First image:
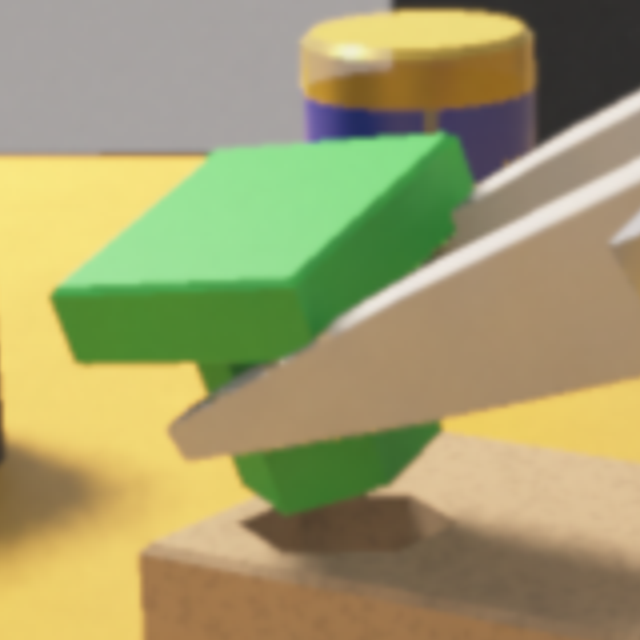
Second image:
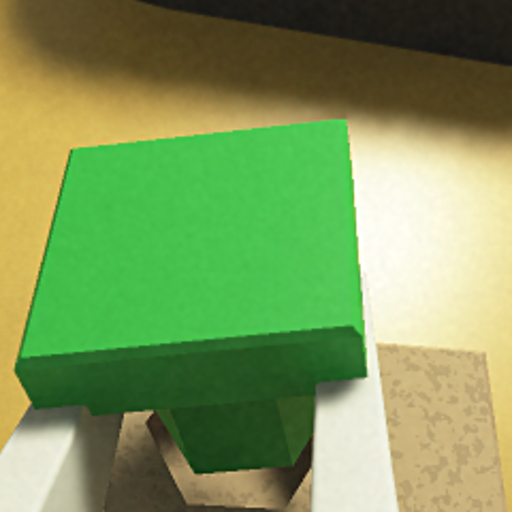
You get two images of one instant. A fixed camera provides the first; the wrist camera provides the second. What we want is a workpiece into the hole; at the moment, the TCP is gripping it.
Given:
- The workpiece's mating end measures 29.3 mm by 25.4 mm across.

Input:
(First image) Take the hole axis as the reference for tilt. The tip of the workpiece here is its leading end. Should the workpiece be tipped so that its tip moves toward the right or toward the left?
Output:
Its tip should move toward the left.
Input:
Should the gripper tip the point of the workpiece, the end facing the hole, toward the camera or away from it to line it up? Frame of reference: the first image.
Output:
Toward the camera
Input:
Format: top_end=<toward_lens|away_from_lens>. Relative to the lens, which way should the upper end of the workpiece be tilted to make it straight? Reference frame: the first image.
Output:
top_end=away_from_lens
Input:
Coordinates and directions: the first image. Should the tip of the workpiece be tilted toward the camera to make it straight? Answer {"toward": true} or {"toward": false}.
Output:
{"toward": true}
